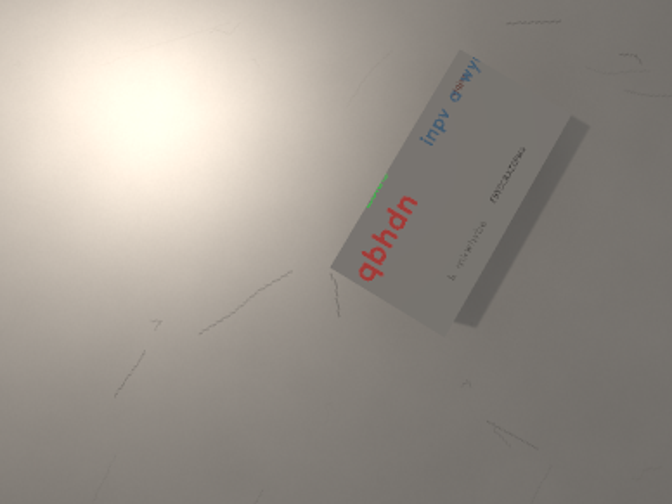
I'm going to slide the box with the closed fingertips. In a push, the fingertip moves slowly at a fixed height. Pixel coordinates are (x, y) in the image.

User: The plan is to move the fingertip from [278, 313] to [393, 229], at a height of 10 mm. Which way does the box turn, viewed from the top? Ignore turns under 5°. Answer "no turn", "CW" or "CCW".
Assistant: no turn
